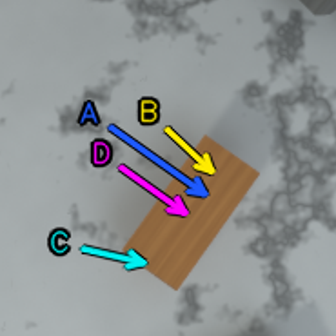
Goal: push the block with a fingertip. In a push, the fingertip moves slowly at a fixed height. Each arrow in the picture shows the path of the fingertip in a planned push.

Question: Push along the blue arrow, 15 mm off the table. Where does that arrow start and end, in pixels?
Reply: From [111, 127] to [204, 193]

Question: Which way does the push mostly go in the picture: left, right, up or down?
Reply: right

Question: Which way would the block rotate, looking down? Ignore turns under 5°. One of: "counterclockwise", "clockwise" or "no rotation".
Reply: clockwise
